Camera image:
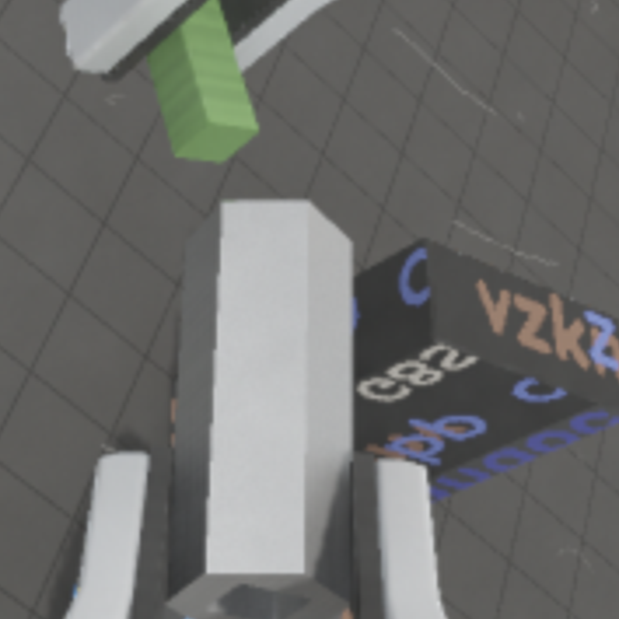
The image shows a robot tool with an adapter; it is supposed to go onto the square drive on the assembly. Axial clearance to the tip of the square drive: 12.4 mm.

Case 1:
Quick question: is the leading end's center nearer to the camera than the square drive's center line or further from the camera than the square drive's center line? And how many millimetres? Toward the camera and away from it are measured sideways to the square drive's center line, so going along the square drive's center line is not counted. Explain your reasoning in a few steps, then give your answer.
Leading end at (268, 239), square drive at (216, 143)
Gap along the axis ≈ 12.4 mm
Pushed straight on, it lands at (234, 126)
Its miss has a component of 11.0 px nearer to the camera
Scale that way ≈ 4.71 px/mm
Offset = 11.0 / 4.71 = 2.3 mm
=> 2.3 mm nearer
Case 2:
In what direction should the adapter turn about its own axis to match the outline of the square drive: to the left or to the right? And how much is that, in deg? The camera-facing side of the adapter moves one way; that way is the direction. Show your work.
Across its leading end, its midline runs from (204, 219) to (331, 258)
Matched to the square drive, that would run from (210, 213) to (324, 263)
So it's rolled about 10° to the left
=> 10° right
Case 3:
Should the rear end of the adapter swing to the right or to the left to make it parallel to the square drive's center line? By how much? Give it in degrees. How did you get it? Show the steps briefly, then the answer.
Leading end at (268, 239)
30 mm back along its center line: (260, 540)
If it were straight, that would be at (361, 543)
The difference has a component of 95.5 px to the left
At about 11.75 px/mm, that's 95.5 / 11.75 = 8.1 mm
Its rear end leans asin(8.1 / 30) = 16° that way, so its leading end points to the right
=> 16° right
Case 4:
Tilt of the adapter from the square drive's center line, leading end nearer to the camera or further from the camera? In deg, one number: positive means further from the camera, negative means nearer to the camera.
10
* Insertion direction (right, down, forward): [-0.27, -0.86, 0.43]
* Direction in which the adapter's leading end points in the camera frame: [0.02, -0.82, 0.57]
